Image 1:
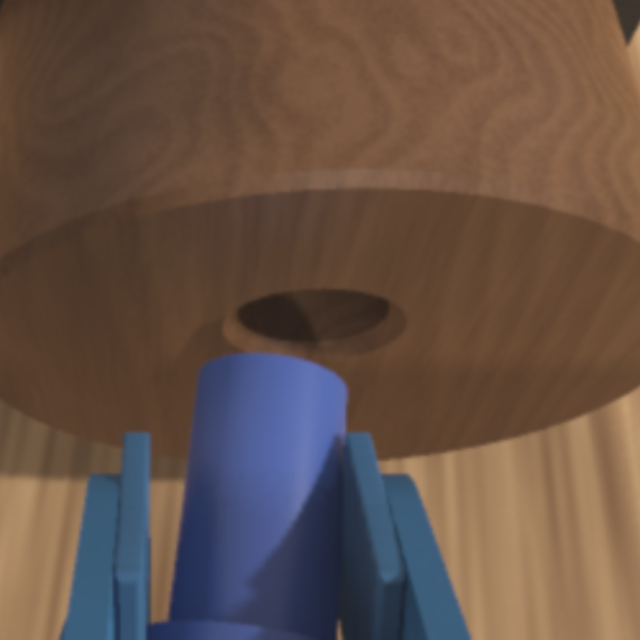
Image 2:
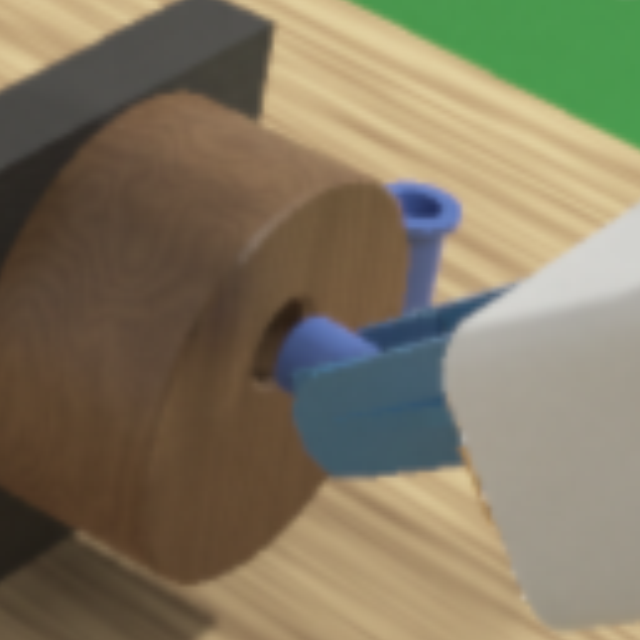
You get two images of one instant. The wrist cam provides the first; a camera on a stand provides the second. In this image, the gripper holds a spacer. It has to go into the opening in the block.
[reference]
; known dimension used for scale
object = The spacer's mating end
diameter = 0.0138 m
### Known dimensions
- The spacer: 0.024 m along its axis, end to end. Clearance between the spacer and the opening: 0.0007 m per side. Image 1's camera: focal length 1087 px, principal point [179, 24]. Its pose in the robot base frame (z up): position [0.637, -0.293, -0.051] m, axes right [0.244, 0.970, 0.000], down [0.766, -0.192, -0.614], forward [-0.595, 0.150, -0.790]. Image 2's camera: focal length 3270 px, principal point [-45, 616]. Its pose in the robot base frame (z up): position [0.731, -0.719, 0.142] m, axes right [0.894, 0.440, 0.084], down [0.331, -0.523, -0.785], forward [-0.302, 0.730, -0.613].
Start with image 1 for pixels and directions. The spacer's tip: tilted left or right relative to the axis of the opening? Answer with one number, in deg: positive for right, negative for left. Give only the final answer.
7
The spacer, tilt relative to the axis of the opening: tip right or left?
right
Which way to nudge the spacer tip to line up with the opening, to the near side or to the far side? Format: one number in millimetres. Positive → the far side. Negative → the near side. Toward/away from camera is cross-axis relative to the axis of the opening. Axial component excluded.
3.9
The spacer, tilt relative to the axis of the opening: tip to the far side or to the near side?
far side
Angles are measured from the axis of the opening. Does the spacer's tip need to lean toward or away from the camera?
It needs to lean toward the camera.
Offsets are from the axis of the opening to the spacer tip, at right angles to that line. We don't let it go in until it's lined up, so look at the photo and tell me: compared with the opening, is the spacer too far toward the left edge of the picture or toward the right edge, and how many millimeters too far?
Toward the left edge, 4.4 mm
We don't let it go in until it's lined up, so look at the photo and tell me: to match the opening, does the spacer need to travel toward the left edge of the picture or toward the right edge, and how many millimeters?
Toward the right edge, 4.4 mm
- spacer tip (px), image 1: [271, 384]
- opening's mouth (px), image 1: [314, 327]
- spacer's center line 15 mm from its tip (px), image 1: [257, 558]
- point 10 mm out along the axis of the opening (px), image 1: [322, 430]
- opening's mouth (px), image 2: [284, 343]
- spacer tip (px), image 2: [304, 354]
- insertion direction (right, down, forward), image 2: [-0.76, -0.45, 0.47]
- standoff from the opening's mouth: 6.9 mm
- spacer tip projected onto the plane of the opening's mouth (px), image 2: [270, 336]
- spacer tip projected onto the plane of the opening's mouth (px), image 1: [268, 313]
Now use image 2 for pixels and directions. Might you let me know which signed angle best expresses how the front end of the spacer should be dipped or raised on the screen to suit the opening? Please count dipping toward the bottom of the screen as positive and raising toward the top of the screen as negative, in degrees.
+3°
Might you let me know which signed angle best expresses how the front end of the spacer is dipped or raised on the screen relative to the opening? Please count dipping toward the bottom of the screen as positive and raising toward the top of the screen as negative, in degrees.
-3°
